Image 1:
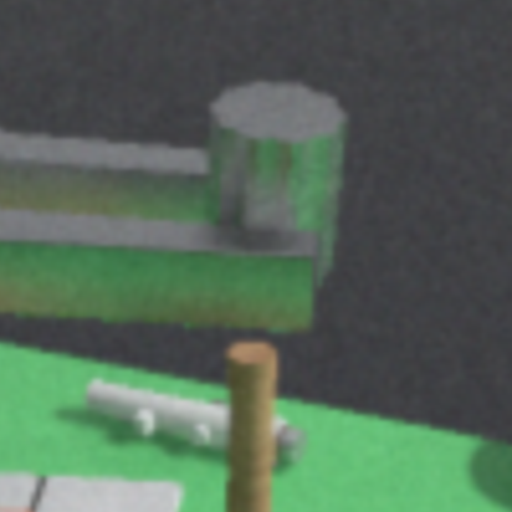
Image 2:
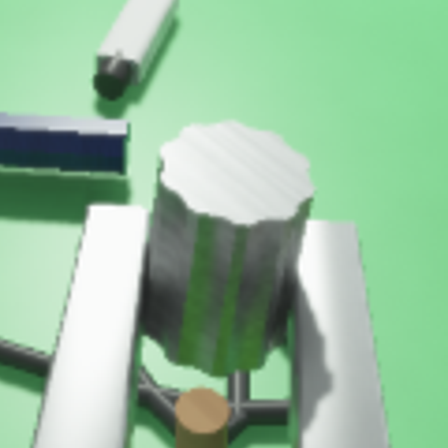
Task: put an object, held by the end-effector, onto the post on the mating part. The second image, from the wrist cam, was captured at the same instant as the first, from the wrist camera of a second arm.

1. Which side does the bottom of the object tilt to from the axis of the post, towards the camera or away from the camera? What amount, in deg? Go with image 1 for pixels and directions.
Away, 6°
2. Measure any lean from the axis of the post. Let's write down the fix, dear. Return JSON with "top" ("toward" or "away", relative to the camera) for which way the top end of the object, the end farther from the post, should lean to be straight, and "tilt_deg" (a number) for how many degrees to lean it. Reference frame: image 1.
{"top": "away", "tilt_deg": 6}
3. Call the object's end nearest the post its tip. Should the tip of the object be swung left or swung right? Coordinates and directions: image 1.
It should be swung right.
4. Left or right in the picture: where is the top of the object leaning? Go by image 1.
Right
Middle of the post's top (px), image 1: (252, 352)
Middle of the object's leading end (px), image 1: (266, 263)
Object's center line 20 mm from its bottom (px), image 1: (278, 116)
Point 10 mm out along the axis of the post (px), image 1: (253, 281)
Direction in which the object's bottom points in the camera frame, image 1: [-0.06, 0.82, 0.57]
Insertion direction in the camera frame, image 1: [-0.02, 0.87, 0.49]
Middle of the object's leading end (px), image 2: (211, 318)
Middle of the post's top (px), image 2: (202, 409)
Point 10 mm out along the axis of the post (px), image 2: (204, 348)
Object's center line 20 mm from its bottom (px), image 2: (235, 174)
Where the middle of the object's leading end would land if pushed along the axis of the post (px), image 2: (208, 397)
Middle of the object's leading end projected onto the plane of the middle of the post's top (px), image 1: (264, 356)
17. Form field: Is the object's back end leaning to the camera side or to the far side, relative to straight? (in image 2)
The back end leans 3° to the far side.
